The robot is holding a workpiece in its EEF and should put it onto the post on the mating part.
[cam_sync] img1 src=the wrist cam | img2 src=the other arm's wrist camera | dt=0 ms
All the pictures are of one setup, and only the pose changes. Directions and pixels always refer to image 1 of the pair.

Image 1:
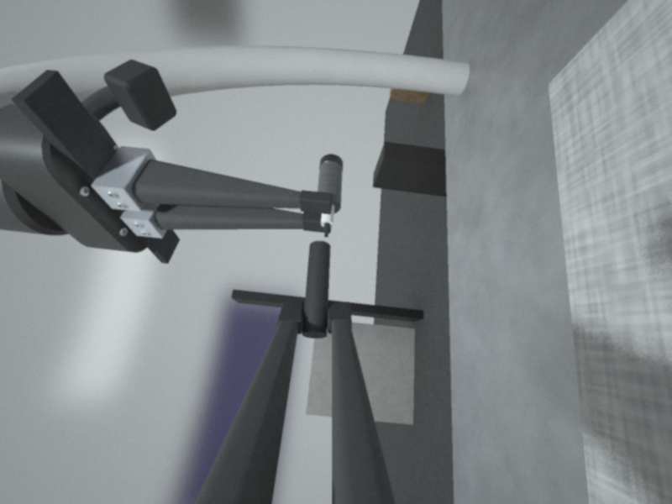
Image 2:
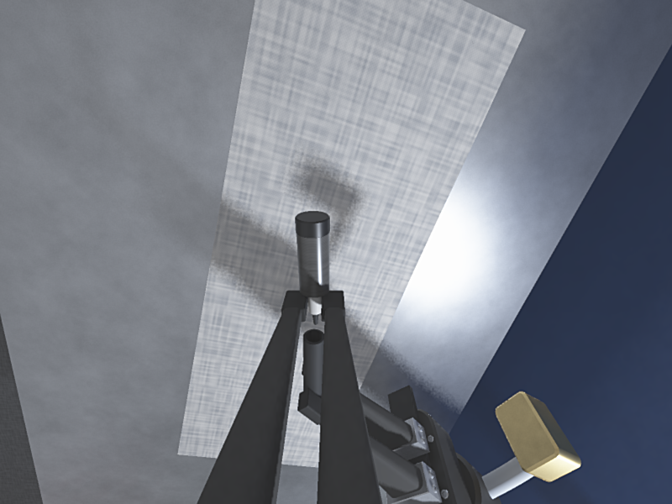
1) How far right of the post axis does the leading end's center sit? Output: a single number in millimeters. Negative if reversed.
-3
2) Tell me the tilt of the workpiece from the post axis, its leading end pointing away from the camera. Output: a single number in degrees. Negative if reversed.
-2.1
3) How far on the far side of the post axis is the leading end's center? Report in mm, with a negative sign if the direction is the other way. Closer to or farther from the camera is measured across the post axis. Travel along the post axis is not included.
1
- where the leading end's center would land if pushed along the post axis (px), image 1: [320, 237]
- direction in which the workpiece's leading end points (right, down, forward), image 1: [0.03, -0.86, 0.50]

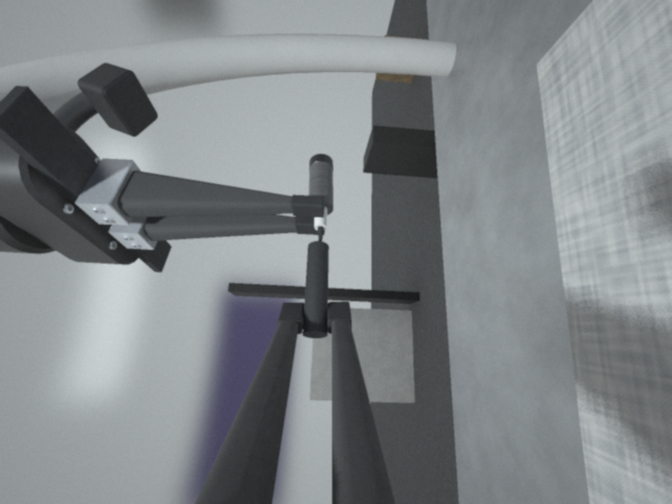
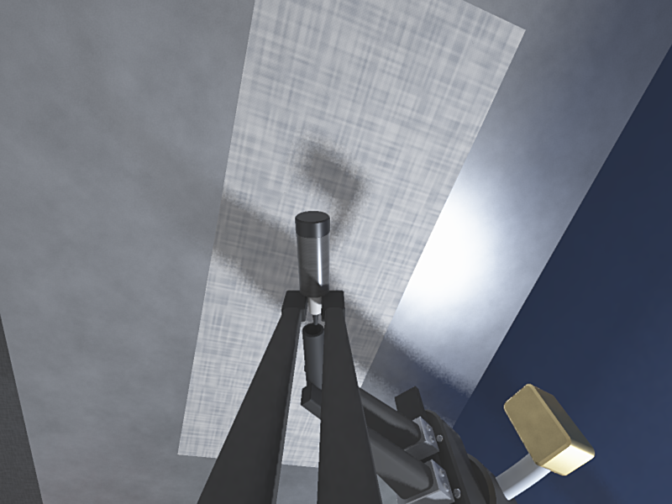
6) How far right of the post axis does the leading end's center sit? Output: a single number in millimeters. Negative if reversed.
-1
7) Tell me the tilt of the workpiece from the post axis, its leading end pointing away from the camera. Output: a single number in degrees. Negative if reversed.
1.1
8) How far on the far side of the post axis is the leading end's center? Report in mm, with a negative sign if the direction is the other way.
1
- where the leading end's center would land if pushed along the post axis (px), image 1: [318, 241]
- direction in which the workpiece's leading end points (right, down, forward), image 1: [0.00, -0.86, 0.52]

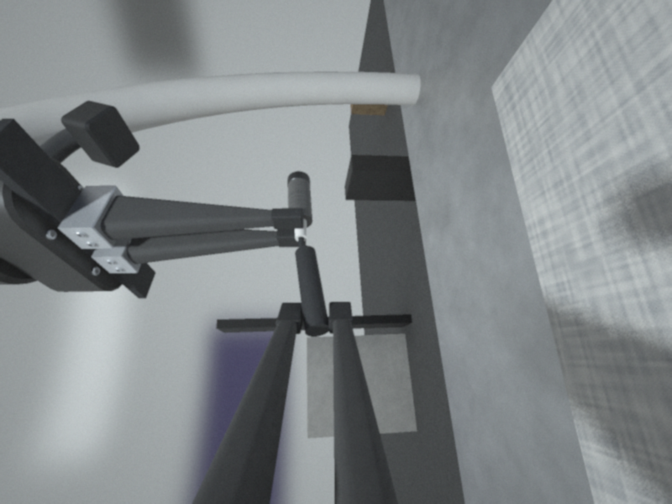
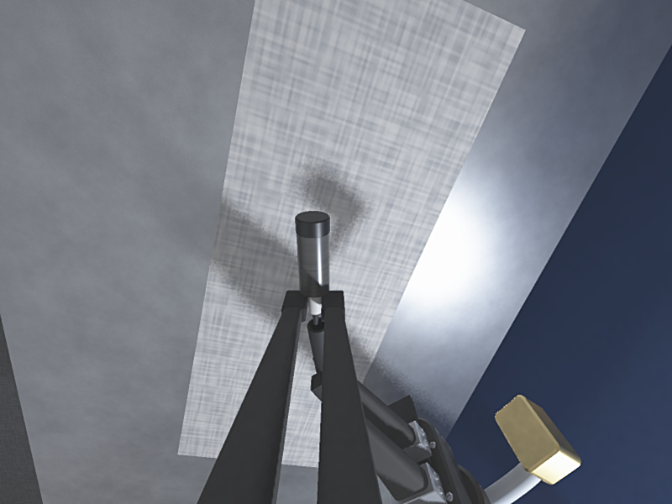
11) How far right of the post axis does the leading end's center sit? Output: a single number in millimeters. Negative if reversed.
2
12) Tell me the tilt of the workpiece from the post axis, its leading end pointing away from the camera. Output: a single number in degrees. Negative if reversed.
6.1
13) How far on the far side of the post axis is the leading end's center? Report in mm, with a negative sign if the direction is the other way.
-1
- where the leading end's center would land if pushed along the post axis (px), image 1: [305, 248]
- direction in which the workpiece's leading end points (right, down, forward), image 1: [-0.18, -0.74, 0.65]

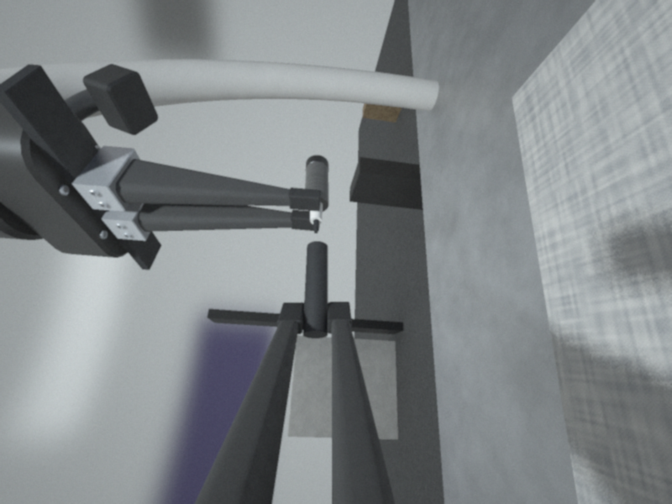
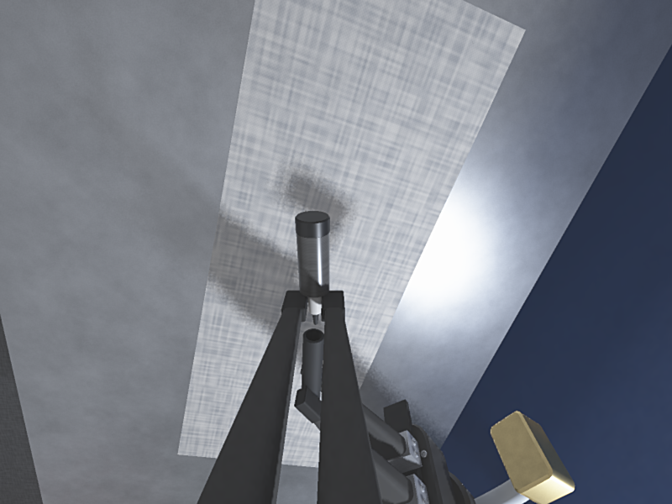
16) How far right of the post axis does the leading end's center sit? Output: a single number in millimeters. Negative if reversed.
1
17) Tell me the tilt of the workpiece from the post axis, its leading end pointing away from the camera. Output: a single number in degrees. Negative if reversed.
-3.8
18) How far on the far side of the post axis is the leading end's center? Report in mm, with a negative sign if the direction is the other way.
1
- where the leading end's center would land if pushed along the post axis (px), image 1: [317, 233]
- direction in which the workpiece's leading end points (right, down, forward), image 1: [-0.01, -0.85, 0.53]

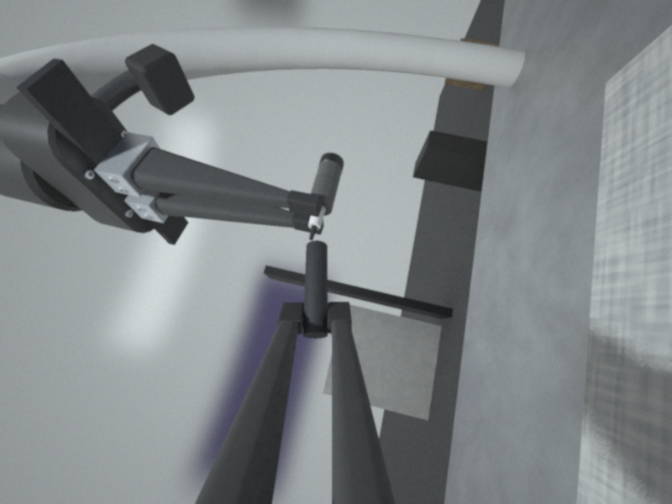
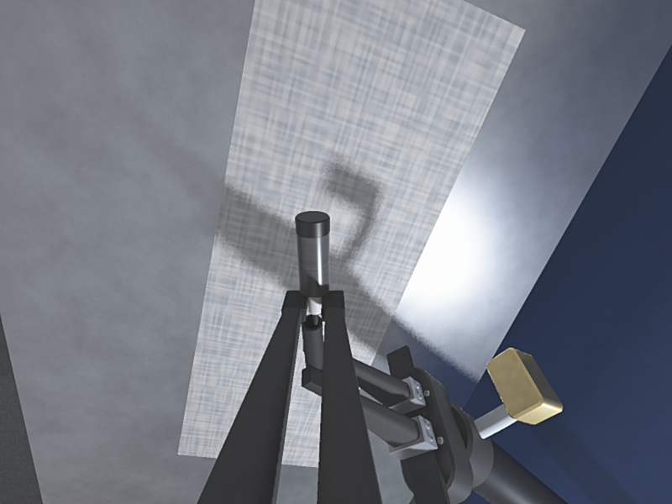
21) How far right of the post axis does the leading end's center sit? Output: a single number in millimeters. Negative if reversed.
4
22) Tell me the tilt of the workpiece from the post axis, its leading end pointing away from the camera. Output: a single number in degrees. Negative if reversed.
3.0
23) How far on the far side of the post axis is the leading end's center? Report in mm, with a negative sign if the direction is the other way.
1
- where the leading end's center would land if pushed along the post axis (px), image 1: [317, 242]
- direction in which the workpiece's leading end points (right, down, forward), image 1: [-0.02, -0.87, 0.50]

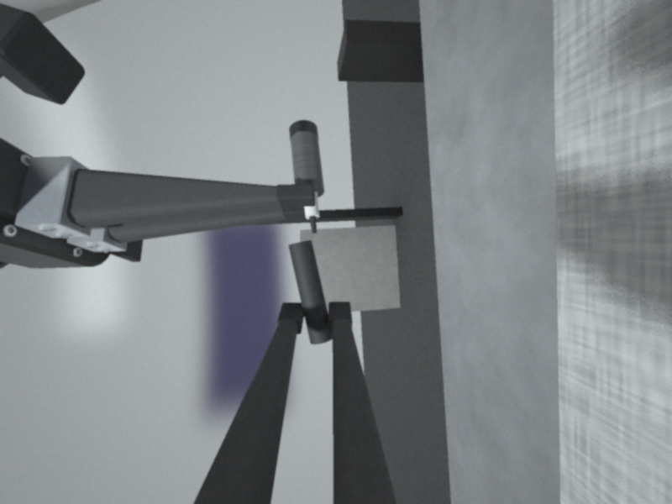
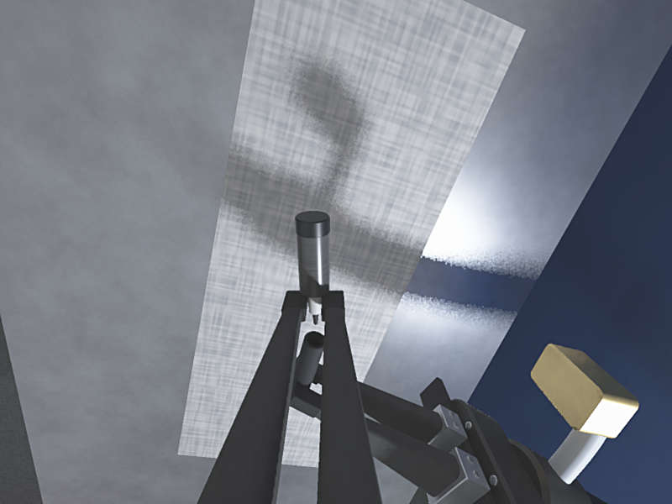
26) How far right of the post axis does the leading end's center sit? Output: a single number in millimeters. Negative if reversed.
-7
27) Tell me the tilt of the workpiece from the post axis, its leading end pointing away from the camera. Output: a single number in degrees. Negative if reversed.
-14.2
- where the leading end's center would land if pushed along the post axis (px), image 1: [299, 234]
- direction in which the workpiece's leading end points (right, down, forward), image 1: [-0.22, -0.98, -0.01]
